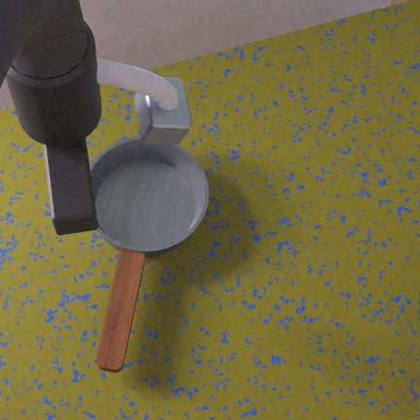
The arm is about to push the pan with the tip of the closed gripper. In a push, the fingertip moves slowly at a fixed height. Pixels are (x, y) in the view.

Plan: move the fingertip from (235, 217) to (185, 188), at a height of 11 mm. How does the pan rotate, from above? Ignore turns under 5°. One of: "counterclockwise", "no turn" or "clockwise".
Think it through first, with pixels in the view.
In the view, it goes mostly left.
The center of mass is at (143, 211).
The push's line passes above the center of mass.
Pushing left, above the center of mass, turns it counterclockwise.
Answer: counterclockwise
